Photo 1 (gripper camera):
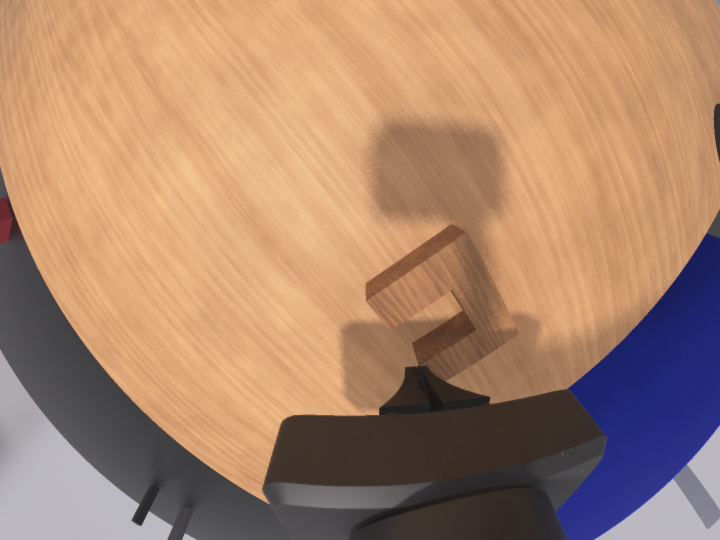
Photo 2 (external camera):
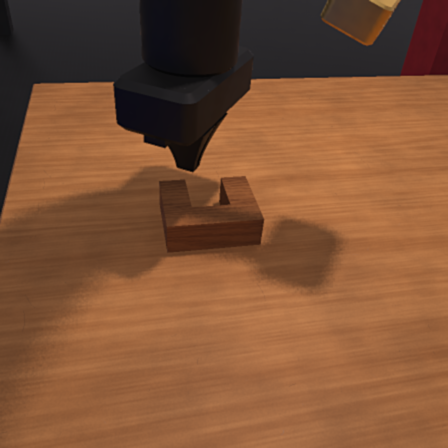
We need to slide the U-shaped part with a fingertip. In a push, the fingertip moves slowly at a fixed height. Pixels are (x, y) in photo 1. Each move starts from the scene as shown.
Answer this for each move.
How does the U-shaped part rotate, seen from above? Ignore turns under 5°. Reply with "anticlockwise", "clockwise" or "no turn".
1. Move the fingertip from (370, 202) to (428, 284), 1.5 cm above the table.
no turn
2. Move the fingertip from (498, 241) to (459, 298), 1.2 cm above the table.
no turn
